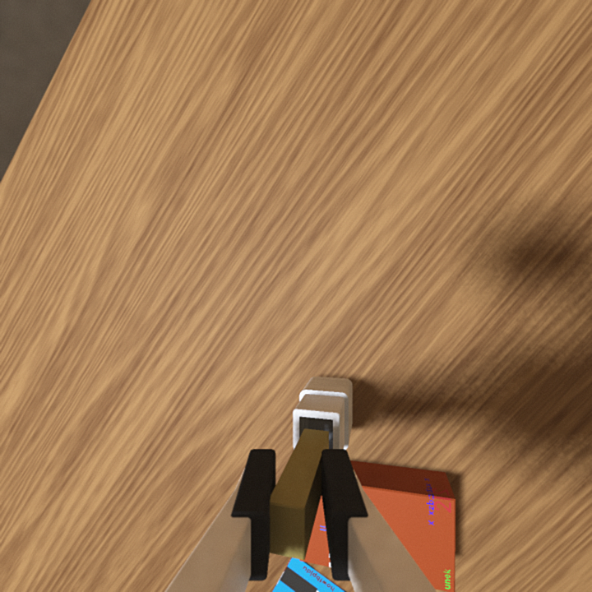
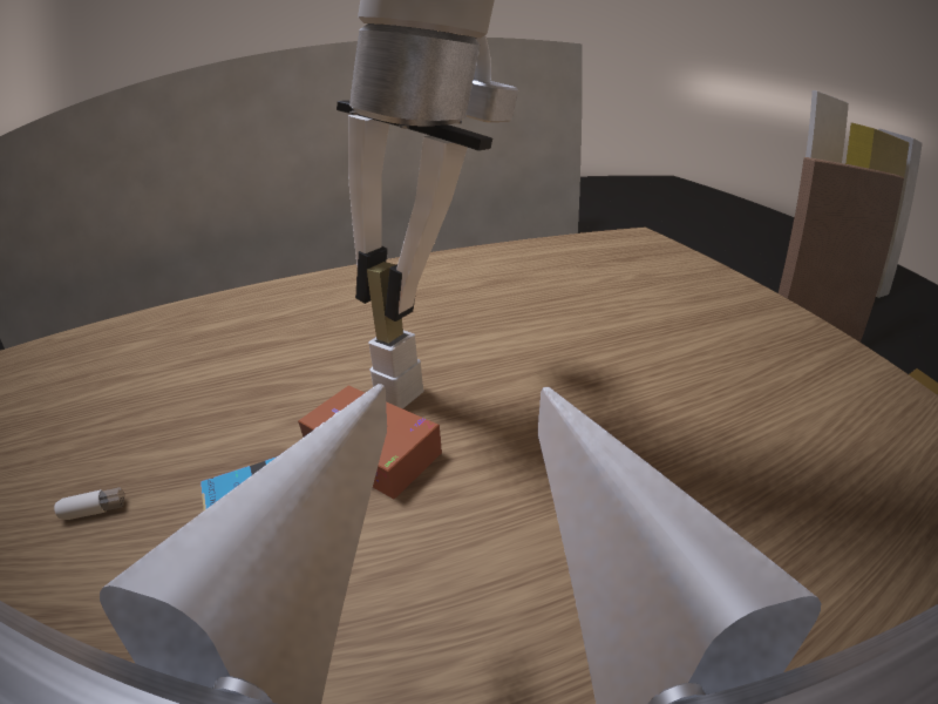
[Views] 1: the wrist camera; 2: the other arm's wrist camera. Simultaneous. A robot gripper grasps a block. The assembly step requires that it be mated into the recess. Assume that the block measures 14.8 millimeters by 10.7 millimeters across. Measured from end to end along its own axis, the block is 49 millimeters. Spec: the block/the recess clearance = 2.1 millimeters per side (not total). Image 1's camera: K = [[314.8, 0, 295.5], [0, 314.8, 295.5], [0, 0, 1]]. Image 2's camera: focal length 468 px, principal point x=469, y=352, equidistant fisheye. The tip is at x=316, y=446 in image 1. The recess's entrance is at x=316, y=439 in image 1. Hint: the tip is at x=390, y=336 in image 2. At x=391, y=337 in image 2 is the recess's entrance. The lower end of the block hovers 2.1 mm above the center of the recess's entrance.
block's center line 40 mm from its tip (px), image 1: x=293, y=510
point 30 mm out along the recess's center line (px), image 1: x=300, y=480
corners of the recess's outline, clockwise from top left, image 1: x=299, y=416, x=333, y=419, x=333, y=463, x=299, y=458
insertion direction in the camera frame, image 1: [0.24, -0.02, 0.97]
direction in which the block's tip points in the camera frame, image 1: [0.24, -0.02, 0.97]
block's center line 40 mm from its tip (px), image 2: x=383, y=279
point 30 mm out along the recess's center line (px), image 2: x=386, y=296
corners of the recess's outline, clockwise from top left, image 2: x=373, y=341, x=392, y=329, x=409, y=334, x=390, y=347
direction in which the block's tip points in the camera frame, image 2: [0.03, 0.86, 0.52]
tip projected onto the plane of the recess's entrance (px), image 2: x=390, y=339
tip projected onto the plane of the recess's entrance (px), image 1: x=317, y=444
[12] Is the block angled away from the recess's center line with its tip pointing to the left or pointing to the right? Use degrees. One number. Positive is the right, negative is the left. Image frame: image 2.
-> 0
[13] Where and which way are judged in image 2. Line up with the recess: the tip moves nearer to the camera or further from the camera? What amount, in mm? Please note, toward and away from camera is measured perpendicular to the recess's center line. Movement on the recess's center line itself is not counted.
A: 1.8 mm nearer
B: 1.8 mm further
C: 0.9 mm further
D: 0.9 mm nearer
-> B
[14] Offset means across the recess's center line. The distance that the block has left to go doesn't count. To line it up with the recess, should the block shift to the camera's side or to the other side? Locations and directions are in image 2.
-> the other side
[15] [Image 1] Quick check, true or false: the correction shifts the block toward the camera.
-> True
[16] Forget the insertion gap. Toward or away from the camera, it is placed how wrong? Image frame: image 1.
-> Too far away from the camera
